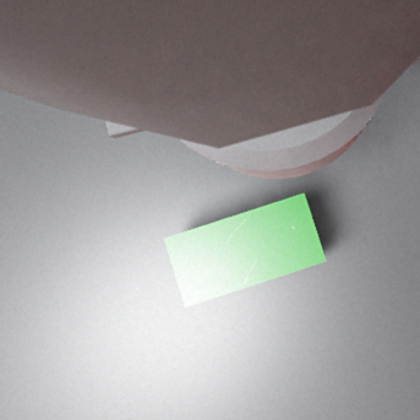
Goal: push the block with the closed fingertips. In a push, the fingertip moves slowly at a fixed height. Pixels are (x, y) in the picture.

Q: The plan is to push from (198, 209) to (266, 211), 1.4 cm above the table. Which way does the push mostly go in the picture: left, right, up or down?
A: right

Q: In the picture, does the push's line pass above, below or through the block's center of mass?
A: Above it

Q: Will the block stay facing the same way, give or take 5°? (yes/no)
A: no
